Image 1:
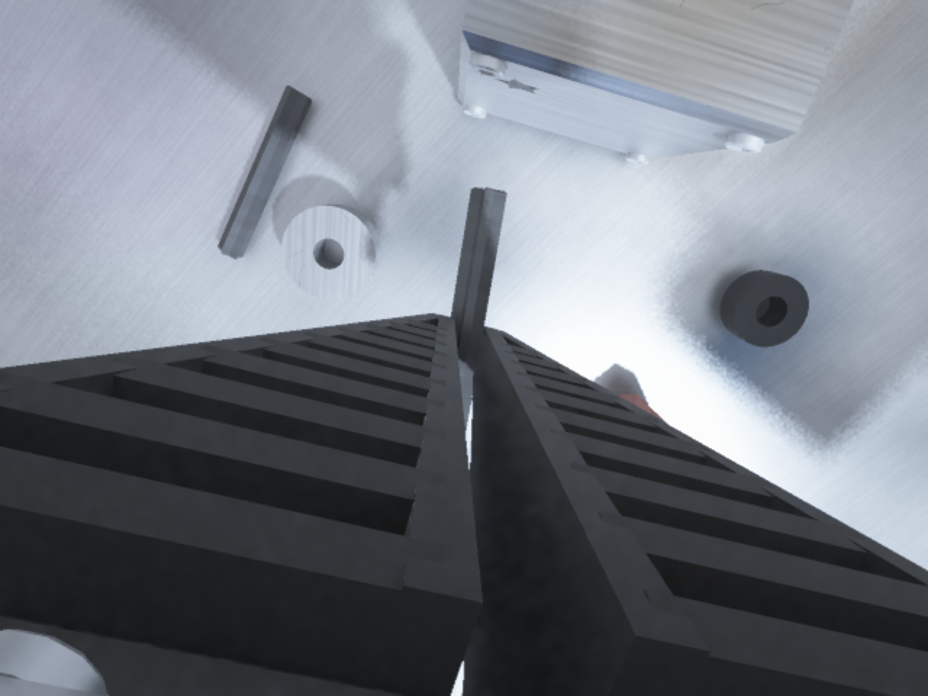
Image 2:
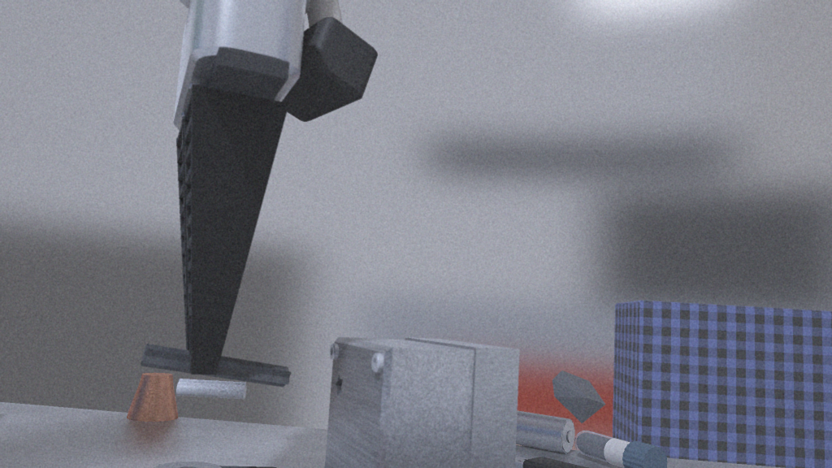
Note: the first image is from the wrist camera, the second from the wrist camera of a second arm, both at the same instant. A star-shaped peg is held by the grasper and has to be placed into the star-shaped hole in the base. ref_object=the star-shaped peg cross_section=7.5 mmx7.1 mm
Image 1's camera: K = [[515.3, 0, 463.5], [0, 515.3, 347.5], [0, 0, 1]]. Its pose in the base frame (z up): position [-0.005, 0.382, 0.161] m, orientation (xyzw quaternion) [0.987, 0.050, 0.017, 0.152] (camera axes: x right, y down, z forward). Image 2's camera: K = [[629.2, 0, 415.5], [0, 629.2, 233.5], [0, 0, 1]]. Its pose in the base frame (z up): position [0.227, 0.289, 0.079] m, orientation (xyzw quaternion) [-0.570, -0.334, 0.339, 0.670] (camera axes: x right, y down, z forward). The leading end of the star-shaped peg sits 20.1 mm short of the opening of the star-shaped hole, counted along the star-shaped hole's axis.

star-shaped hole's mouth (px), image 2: (339, 385)
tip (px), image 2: (287, 377)
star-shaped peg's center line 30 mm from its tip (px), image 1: (466, 336)
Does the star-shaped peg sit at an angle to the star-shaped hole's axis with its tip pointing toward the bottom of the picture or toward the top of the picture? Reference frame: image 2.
down
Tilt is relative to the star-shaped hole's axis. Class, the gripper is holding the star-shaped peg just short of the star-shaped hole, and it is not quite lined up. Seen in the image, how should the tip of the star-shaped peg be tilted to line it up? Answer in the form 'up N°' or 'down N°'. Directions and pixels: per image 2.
up 7°
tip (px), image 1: (490, 189)
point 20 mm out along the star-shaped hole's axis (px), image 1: (491, 189)
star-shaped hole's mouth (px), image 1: (519, 85)
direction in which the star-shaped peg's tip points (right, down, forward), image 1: [0.16, -0.97, -0.16]
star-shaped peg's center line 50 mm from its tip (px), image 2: (146, 355)
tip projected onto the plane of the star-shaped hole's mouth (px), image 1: (519, 82)
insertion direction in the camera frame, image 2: [0.91, 0.11, 0.40]
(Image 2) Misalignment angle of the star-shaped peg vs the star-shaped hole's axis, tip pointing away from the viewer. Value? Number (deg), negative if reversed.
+6
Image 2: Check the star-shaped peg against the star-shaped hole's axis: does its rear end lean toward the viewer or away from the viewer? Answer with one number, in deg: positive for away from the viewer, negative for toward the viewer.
-6
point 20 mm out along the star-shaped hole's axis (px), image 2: (287, 385)
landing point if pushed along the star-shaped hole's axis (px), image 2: (339, 378)
